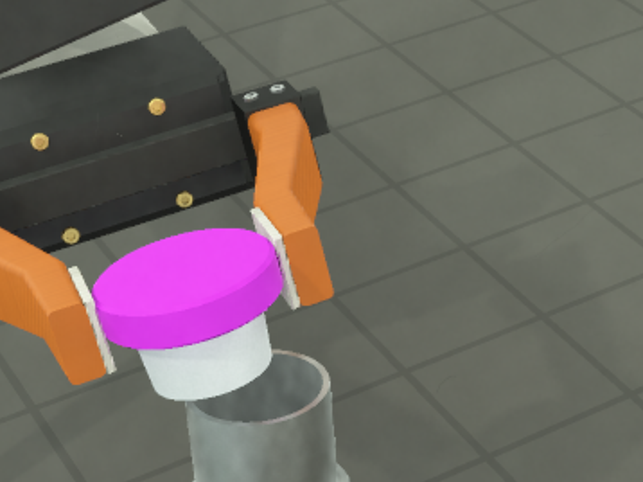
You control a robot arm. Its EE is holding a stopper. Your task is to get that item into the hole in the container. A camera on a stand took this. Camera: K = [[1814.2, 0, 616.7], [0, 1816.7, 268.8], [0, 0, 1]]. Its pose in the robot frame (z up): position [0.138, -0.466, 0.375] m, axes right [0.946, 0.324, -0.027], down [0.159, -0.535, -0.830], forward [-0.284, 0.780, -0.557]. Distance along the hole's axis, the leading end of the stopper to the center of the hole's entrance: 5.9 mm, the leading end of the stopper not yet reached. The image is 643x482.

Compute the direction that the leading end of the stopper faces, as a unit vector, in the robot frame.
[0.17, -0.08, -0.98]

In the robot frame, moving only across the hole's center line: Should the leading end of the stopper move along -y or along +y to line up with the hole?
+y

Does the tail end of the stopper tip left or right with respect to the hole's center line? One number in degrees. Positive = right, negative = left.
-9

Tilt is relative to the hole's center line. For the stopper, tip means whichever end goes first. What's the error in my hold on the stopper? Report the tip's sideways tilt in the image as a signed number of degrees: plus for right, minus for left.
9°

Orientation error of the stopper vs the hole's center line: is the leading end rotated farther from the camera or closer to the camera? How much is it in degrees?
closer, 4 deg

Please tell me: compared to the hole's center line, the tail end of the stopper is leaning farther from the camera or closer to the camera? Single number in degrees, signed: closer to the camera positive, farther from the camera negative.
-4

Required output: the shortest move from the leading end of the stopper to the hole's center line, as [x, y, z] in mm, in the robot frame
[9.2, 4.6, -0.5]
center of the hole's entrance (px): (257, 386)
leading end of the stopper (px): (212, 368)
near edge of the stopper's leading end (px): (214, 396)
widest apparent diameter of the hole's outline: 132 px
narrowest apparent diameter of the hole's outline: 68 px
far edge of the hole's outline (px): (253, 353)
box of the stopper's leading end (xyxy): [153, 339, 271, 400]
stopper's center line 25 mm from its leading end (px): (185, 279)
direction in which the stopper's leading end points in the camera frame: [0.16, 0.88, 0.44]
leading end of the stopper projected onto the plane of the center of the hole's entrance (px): (215, 389)
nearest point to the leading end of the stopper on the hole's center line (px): (255, 366)
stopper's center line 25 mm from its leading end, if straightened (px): (202, 279)
